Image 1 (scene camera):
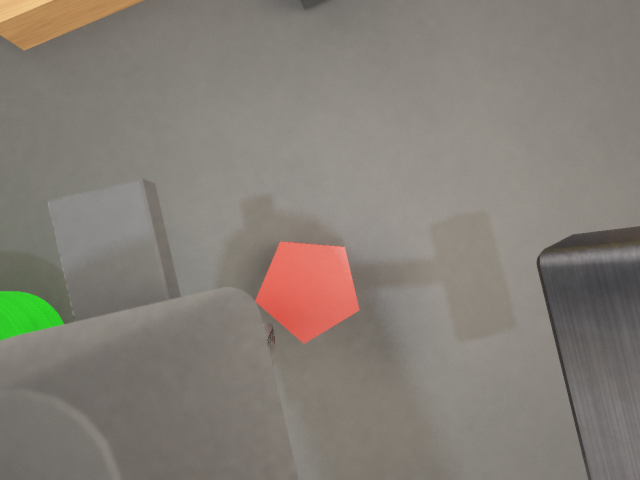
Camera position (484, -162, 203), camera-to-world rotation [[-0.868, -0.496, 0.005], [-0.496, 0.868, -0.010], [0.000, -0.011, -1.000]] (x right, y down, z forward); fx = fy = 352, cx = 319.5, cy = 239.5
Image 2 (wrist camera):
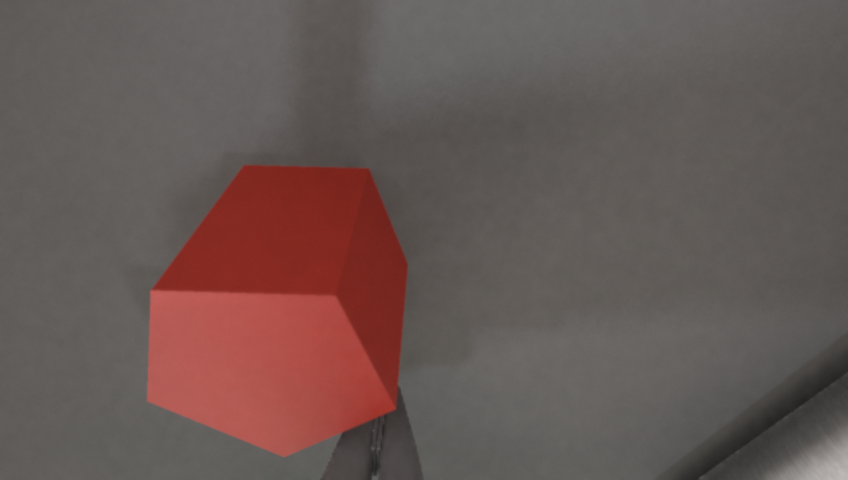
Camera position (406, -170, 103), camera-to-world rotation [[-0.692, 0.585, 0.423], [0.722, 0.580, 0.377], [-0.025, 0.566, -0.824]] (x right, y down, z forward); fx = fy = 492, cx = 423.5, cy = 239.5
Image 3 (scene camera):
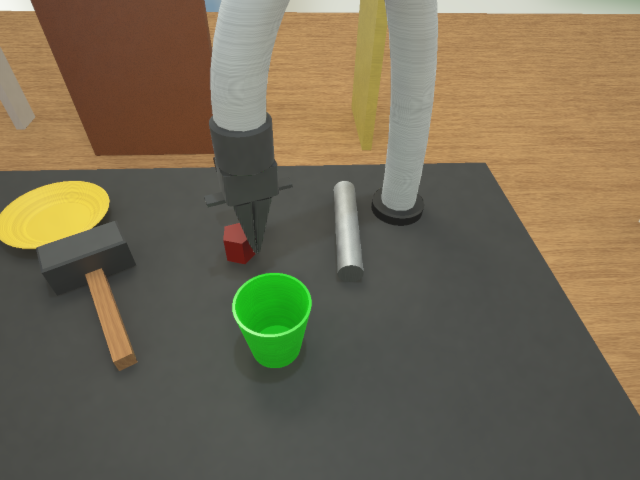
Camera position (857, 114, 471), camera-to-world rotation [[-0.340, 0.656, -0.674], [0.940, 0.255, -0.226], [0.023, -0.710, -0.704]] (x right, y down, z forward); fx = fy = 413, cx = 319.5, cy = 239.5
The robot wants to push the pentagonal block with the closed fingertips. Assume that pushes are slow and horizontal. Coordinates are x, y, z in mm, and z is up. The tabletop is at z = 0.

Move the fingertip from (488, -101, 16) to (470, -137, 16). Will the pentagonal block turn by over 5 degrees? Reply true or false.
true
